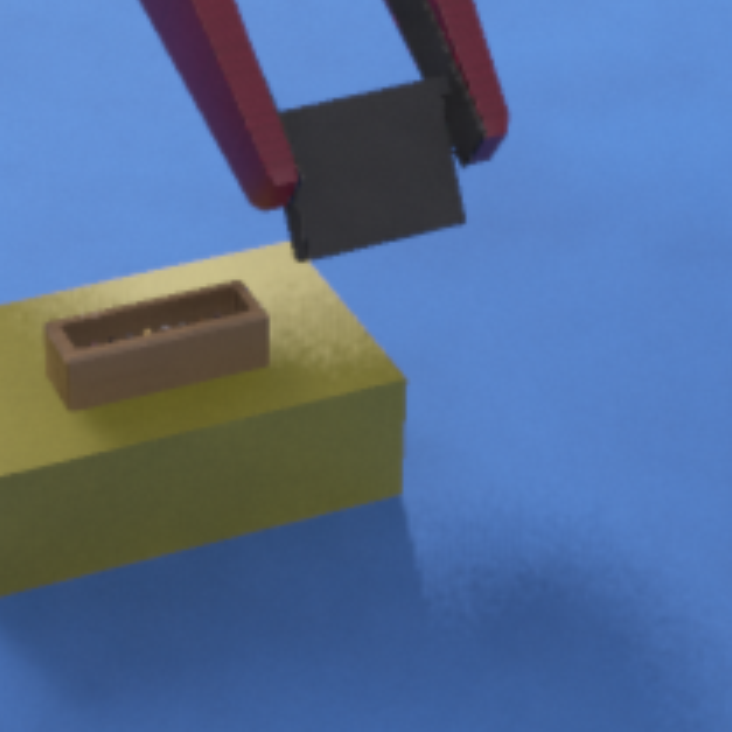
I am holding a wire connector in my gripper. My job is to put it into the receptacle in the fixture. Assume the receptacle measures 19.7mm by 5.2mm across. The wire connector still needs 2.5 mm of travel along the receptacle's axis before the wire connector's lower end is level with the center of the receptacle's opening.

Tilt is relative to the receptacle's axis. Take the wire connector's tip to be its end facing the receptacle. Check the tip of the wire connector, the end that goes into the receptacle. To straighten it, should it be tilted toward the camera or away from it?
Away from it
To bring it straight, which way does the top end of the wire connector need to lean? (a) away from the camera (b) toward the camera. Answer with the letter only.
b
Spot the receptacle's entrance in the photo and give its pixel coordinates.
(156, 317)
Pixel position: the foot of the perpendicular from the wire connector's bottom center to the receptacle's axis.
(155, 297)
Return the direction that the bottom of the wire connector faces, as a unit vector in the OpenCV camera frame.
[0.21, 0.97, 0.11]
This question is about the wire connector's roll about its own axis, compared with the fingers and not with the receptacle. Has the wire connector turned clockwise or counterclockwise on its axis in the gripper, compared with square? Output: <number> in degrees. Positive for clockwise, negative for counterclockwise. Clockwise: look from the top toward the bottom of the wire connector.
0
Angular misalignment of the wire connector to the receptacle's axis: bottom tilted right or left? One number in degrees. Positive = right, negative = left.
12
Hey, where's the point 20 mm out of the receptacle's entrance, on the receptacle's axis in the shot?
(152, 149)
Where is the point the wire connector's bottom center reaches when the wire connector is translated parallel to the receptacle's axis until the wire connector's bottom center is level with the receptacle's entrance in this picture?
(380, 262)
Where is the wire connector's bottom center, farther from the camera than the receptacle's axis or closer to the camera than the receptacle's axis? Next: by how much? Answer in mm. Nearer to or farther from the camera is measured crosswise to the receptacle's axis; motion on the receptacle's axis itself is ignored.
farther, 11.2 mm
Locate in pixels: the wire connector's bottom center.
(381, 243)
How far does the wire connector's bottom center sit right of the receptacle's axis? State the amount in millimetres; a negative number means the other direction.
23.8
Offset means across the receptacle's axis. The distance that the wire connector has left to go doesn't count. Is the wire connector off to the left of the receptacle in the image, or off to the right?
It's off to the right.
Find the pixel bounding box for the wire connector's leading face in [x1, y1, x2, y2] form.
[293, 223, 468, 262]
